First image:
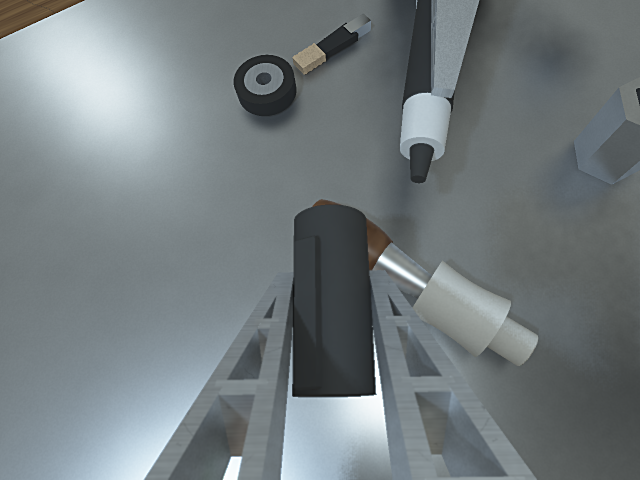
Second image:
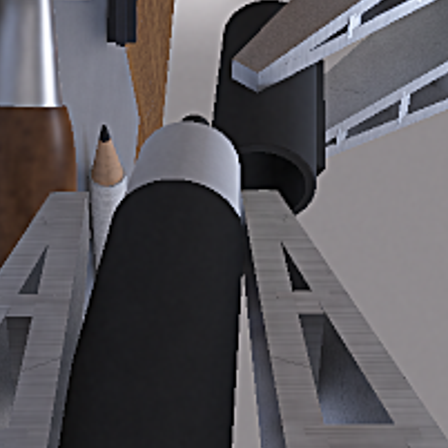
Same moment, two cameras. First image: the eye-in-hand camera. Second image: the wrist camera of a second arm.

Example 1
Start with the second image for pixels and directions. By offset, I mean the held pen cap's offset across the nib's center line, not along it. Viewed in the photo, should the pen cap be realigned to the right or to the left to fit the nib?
Left
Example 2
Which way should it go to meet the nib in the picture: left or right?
Left
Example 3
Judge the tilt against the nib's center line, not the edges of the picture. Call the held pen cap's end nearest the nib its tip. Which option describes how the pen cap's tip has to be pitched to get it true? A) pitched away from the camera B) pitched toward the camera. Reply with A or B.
B
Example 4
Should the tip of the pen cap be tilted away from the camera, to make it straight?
No
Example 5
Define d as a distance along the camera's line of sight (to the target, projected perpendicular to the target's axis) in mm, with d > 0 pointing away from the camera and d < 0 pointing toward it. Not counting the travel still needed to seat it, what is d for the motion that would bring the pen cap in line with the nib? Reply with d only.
-23
